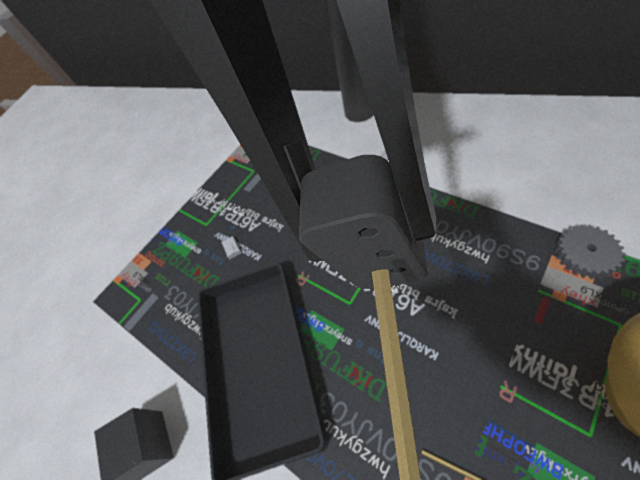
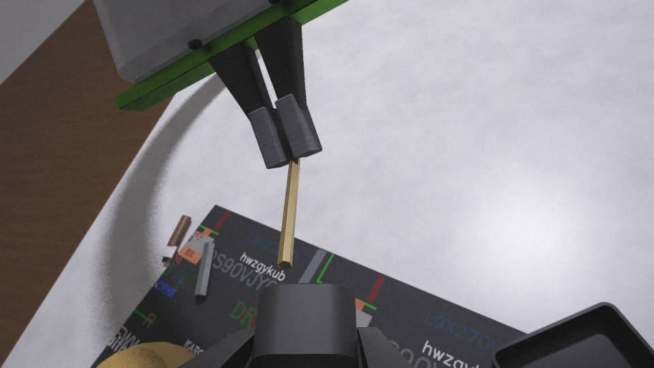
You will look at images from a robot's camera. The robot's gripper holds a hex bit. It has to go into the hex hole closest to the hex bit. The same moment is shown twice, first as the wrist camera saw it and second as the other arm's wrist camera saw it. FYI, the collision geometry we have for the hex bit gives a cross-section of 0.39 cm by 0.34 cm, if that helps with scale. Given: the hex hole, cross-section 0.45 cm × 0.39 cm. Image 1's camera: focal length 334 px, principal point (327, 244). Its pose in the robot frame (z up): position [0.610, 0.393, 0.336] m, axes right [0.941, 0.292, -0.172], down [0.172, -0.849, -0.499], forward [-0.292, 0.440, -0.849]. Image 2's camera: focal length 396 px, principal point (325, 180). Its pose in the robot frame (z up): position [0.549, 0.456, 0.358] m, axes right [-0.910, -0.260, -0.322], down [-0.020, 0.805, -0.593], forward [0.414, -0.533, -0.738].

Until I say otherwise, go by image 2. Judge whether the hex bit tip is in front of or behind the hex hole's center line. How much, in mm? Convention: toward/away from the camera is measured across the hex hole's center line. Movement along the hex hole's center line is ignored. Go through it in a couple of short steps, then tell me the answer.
Image 2: tip at (284, 265), hex hole at (288, 296)
Image 1: tip at (380, 270), hex hole at (367, 233)
Let g be the gap along the axis, d the offset away from image 2's camera, and s the offset to the right in image 2
s ≈ -1.7 mm
In image 2 it looks 7.5 mm out along the axis: 0.9 g - 0.43 d = 7.5
In image 1 it looks 7.9 mm out along the axis: 0.88 g + 0.43 d + 0.22 s = 7.9
Solving: g = 8.9 mm, d = 1.1 mm
Answer: Behind, 1.1 mm
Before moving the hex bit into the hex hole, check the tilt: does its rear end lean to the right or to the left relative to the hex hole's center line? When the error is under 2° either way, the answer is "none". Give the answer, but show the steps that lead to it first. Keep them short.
Tip at (284, 265)
30 mm back along its center line: (291, 191)
If it were straight, that would be at (291, 180)
The difference has a component of 0.8 px to the right
At about 3.18 px/mm, that's 0.8 / 3.18 = 0.3 mm
Its rear end leans asin(0.3 / 30) = 1° that way, so its tip points to the left
Answer: none
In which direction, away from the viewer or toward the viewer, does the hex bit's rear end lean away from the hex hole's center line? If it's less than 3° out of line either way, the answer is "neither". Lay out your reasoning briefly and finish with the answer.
Tip at (284, 265)
30 mm back along its center line: (291, 191)
If it were straight, that would be at (291, 180)
The difference has a component of 10.5 px away from the viewer
At about 2.08 px/mm, that's 10.5 / 2.08 = 5.0 mm
Its rear end leans asin(5.0 / 30) = 10° that way, so its tip points toward the viewer
Answer: Away
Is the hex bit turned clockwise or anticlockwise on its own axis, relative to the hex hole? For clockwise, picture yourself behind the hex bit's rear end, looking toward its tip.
Clockwise
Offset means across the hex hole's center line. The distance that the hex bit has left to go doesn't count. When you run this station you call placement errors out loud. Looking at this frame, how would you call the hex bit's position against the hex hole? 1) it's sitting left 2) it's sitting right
1
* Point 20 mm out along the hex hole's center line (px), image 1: (373, 324)
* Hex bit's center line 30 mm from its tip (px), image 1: (403, 432)
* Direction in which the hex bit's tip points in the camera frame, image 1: [-0.09, -0.94, 0.32]
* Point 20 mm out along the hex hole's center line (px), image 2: (293, 228)
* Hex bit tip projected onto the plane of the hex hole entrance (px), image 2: (281, 297)
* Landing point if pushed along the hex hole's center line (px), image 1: (377, 233)
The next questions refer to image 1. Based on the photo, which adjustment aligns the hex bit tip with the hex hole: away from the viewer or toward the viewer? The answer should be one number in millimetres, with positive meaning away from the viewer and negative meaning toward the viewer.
-0.3
